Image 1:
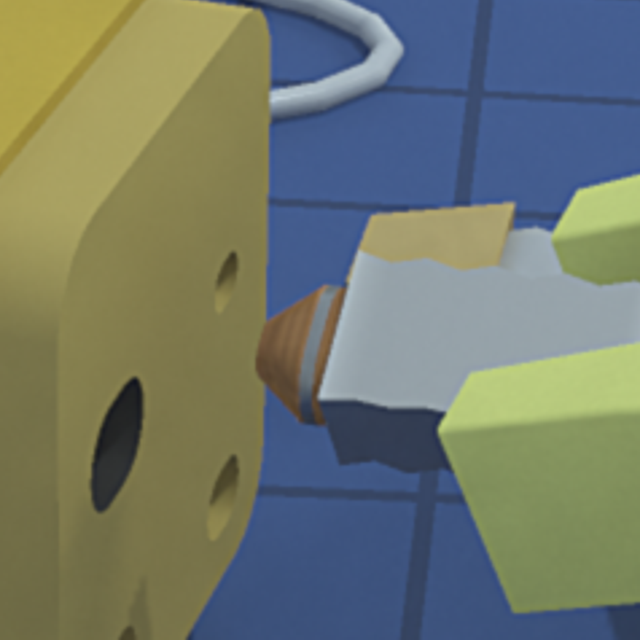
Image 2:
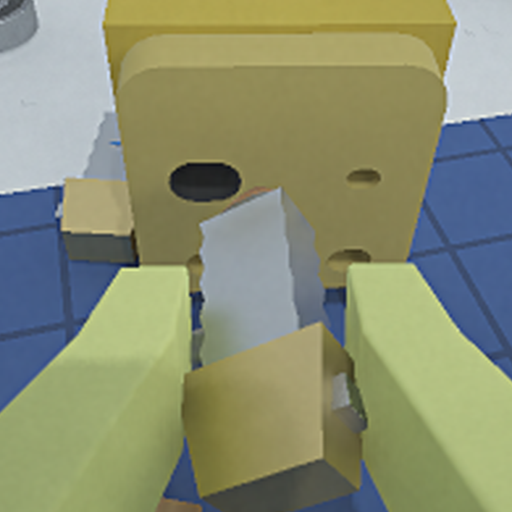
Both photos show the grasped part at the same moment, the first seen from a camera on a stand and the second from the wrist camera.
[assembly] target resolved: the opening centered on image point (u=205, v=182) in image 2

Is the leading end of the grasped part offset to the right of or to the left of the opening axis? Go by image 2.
Right
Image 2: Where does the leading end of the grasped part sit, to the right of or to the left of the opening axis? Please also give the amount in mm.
Right, 8 mm
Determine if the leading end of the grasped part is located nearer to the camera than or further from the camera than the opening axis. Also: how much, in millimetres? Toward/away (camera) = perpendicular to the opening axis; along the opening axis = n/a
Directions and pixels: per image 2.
Nearer, 6 mm
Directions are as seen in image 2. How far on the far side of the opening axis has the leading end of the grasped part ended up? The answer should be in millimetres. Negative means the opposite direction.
-6
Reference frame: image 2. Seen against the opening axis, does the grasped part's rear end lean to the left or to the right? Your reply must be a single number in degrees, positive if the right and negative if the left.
+1
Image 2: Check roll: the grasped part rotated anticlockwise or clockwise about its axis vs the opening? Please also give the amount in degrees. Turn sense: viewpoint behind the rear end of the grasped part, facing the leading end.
Anticlockwise, 30°
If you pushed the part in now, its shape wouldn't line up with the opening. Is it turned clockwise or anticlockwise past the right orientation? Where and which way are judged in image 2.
It's turned anticlockwise past it.
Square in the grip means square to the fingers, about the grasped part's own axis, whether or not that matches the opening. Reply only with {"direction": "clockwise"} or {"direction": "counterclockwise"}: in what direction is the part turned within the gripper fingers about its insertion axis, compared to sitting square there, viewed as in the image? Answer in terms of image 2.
{"direction": "counterclockwise"}
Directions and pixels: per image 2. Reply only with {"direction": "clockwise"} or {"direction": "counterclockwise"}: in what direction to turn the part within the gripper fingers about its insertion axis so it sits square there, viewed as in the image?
{"direction": "clockwise"}
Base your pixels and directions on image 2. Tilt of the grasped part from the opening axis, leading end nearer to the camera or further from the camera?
Further
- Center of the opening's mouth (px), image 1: (117, 444)
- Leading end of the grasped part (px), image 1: (264, 348)
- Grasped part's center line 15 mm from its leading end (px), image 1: (441, 368)
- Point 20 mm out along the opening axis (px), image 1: (355, 482)
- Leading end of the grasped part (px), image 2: (255, 196)
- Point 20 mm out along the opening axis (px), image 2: (204, 272)
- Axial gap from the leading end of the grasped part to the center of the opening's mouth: 10 mm
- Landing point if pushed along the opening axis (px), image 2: (253, 156)
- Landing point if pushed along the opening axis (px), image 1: (152, 331)
